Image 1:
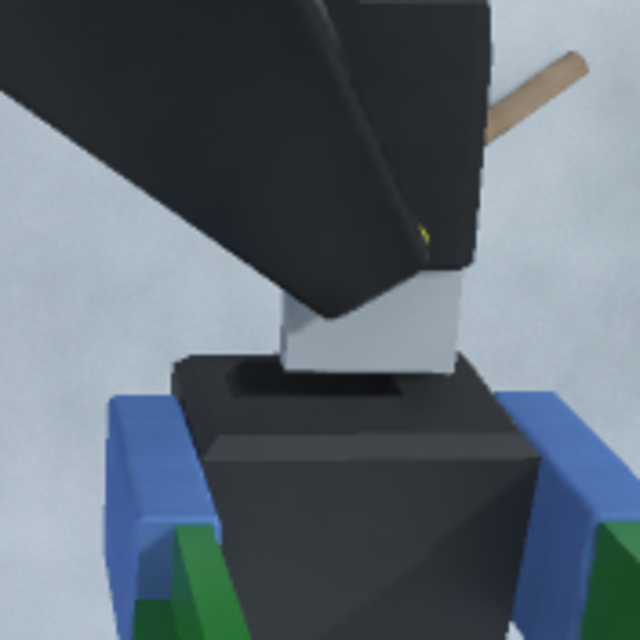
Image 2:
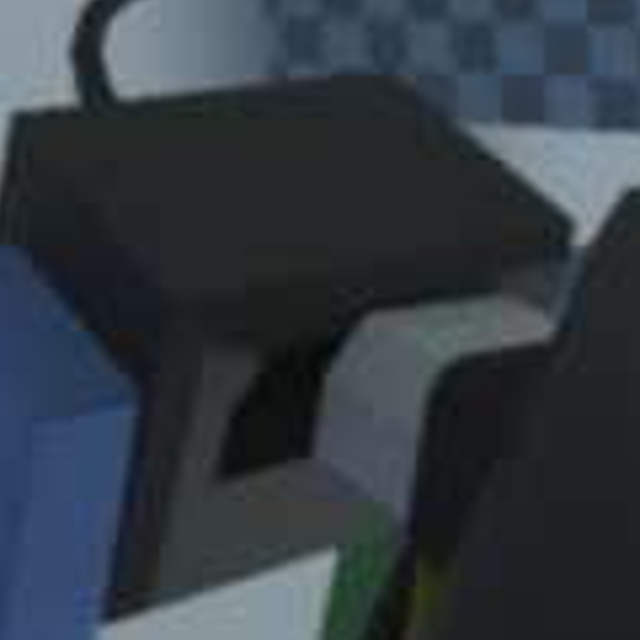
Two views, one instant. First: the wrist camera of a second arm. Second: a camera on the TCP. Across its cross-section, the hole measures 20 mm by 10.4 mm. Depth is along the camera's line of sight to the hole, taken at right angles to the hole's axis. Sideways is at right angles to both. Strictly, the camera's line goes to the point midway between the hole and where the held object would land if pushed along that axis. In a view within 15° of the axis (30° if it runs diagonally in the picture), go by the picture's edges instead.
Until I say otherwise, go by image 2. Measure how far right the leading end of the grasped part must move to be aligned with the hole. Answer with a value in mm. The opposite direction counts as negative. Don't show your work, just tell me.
-5
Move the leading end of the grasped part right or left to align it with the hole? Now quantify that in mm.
Left, 5 mm
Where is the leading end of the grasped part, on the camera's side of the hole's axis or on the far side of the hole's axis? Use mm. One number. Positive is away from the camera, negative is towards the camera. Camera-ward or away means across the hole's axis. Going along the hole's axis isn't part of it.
4
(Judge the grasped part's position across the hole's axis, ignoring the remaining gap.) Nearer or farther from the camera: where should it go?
nearer
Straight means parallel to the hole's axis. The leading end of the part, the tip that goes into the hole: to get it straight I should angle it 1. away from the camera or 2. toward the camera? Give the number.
2
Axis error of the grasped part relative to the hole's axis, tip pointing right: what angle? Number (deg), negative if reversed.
-9
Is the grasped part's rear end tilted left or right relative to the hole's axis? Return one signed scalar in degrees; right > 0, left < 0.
9
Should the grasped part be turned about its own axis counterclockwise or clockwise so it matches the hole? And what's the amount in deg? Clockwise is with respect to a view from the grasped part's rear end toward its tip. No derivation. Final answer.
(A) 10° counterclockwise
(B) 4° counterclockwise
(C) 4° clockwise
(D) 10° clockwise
B
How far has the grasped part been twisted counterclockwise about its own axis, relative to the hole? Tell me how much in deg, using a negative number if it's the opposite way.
-4
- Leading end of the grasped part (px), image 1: (361, 364)
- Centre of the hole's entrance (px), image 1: (309, 378)
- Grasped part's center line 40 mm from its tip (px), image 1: (385, 15)
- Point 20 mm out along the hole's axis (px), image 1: (325, 216)
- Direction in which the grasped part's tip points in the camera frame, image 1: [0.00, 0.97, 0.26]
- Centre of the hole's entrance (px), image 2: (345, 391)
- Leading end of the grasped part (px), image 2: (427, 366)
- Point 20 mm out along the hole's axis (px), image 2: (506, 567)
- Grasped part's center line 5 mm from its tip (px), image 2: (468, 391)
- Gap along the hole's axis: 1 mm
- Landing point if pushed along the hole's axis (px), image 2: (418, 358)
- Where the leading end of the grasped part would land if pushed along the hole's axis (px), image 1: (360, 373)
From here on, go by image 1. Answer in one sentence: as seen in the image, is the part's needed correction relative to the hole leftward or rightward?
Its needed correction is leftward.
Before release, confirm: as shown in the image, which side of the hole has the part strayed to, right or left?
Right
